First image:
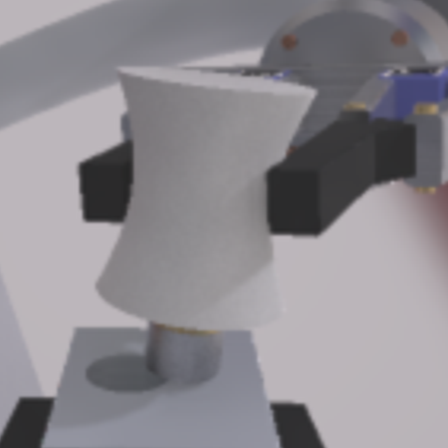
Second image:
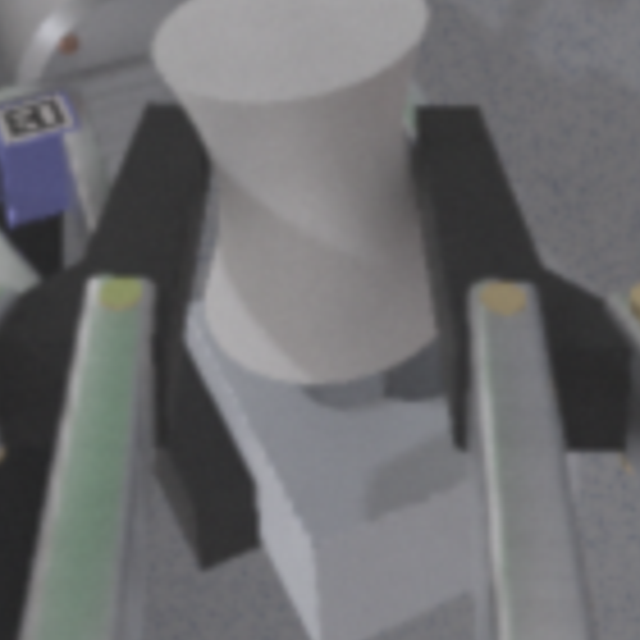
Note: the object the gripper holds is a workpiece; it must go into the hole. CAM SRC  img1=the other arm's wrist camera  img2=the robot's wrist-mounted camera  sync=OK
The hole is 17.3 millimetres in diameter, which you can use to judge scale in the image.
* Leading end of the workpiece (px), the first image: (181,366)
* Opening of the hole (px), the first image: (128,372)
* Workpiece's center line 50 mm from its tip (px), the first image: (211,116)
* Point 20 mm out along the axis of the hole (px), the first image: (129,277)
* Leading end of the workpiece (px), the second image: (345,369)
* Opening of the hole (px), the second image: (411,358)
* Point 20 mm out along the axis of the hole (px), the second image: (405,242)
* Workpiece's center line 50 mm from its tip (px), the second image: (296,70)
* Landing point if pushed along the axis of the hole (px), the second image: (346,379)
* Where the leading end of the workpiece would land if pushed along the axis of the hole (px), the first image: (181,375)
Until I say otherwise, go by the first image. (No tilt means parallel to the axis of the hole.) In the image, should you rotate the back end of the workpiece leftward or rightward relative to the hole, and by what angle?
Leftward, 5.2°
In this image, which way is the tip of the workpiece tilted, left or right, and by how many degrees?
Left, 5.2 degrees
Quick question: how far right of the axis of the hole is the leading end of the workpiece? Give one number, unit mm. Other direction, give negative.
11
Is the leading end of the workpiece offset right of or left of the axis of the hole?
Right
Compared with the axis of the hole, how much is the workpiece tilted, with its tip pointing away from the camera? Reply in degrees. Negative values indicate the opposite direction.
-0.8
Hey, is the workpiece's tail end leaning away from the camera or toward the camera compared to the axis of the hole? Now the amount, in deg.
Away, 0.8 degrees
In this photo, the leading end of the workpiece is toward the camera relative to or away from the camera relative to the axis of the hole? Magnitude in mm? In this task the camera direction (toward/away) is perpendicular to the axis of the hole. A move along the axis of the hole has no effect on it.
Toward, 1 mm
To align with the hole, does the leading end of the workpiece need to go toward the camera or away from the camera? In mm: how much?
Away, 1 mm
